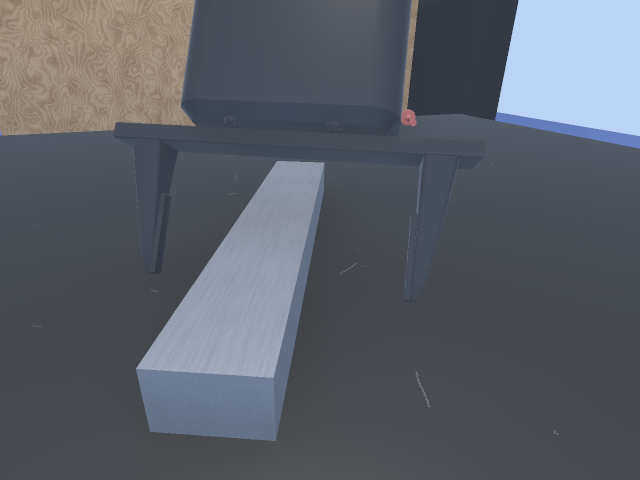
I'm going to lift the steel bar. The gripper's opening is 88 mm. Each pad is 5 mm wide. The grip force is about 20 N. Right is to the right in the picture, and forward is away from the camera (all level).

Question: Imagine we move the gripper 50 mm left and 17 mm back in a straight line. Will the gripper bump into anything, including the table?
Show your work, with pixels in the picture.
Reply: Path of the gripper's tip: (275, 286) to (108, 312)
Height above the table: 8 mm to 8 mm
After 37 mm, a finger hits the steel bar at (293, 319).
Answer: Yes
